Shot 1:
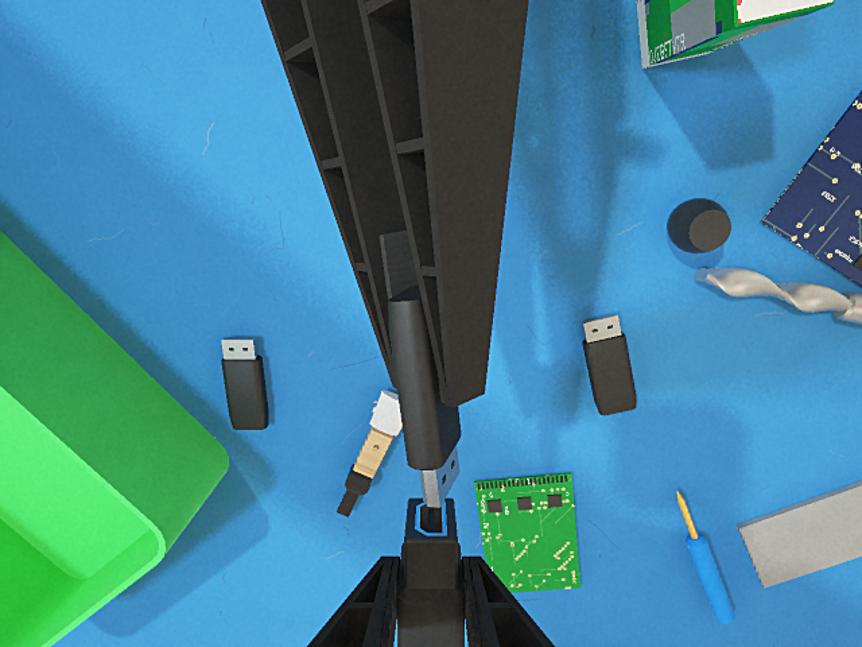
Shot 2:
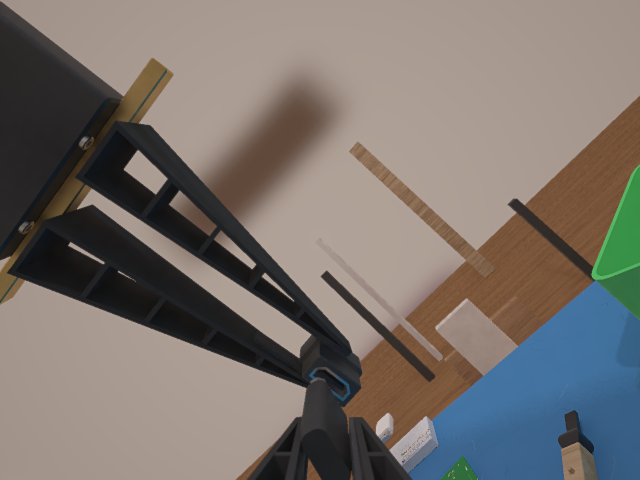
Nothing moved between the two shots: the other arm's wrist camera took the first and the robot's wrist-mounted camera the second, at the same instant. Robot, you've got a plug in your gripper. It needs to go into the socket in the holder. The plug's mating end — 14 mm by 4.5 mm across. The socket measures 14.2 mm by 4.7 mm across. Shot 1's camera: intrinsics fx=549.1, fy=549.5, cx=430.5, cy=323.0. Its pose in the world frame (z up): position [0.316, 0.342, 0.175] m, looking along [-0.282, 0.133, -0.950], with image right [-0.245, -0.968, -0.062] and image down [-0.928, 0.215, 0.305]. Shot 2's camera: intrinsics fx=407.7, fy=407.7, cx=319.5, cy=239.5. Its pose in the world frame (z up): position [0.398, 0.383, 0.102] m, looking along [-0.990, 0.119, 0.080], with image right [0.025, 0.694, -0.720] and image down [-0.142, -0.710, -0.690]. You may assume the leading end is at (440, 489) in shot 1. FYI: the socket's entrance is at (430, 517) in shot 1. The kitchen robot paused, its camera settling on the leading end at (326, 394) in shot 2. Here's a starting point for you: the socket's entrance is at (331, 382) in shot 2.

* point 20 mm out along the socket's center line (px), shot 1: (430, 427)
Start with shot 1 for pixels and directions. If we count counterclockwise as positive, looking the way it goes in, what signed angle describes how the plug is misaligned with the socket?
-20°
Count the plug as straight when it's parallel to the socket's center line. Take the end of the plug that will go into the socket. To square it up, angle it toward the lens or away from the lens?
Toward the lens
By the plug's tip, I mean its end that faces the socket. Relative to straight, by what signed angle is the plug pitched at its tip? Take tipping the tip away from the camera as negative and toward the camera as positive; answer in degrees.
-7°
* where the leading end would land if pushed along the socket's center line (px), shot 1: (440, 519)
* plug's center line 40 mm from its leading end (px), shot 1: (417, 306)
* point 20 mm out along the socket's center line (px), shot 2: (333, 414)
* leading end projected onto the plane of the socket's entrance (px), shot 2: (326, 384)
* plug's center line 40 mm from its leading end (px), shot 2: (326, 453)
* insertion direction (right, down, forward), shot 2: [0.00, -0.16, 0.99]
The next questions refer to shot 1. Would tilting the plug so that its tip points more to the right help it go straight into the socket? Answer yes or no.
no
